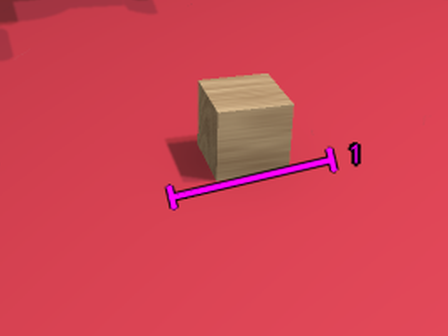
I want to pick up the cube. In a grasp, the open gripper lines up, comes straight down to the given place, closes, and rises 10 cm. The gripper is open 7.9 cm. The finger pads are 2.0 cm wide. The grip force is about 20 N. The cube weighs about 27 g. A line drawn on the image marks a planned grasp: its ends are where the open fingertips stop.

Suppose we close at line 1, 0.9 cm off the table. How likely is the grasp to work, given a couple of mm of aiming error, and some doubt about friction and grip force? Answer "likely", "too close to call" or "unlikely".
unlikely
